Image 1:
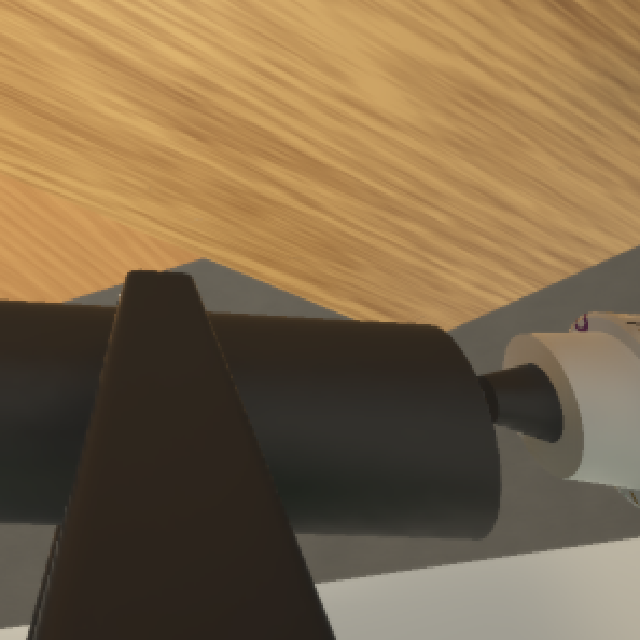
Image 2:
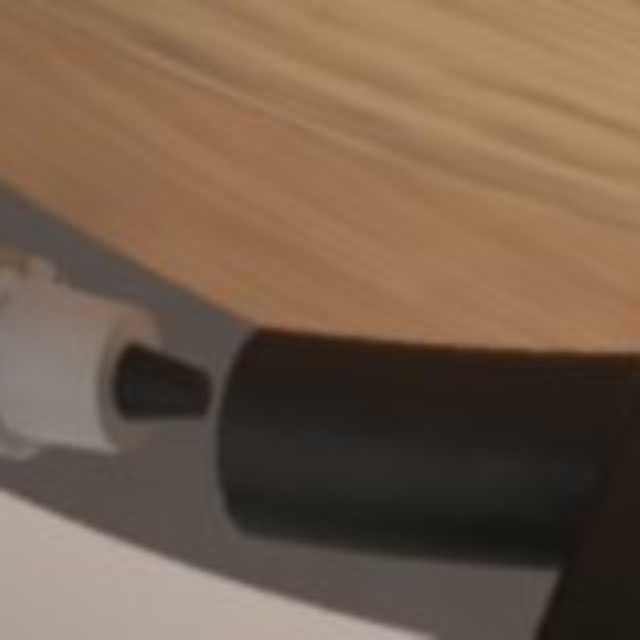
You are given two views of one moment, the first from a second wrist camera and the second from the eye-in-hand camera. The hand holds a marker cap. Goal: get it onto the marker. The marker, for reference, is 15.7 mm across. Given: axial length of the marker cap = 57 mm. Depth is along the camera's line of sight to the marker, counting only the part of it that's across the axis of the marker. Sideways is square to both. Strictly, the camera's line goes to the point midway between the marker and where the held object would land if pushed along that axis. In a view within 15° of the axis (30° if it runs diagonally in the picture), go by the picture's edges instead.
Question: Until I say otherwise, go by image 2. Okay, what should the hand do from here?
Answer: Shift the marker cap 2.6 mm up in the image and 0.9 mm away from the camera. Then guide it straight on.

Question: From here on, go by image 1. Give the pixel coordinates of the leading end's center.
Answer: (450, 423)

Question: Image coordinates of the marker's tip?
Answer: (486, 398)

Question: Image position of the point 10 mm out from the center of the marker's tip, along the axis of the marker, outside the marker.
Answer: (410, 394)

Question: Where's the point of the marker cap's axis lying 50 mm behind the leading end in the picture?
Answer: (39, 404)

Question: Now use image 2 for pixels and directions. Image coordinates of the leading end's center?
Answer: (258, 431)

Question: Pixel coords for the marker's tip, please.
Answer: (202, 394)

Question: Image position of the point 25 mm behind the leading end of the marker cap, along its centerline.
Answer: (544, 460)

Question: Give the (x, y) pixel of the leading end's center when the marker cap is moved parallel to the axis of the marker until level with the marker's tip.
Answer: (195, 421)

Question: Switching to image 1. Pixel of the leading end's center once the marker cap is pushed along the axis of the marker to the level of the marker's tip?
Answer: (496, 426)

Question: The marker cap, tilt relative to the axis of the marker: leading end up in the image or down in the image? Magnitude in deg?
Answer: 0°

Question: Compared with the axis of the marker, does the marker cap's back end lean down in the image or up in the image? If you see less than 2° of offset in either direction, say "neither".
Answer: neither
